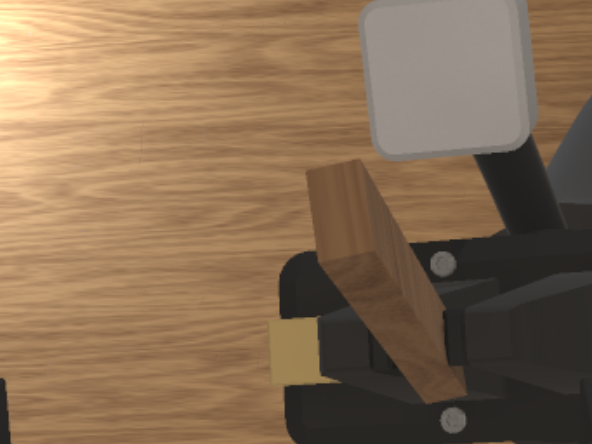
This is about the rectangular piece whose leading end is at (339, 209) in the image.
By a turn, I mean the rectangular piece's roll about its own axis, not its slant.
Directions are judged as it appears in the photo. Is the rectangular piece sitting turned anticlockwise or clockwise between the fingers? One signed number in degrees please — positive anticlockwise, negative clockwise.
9
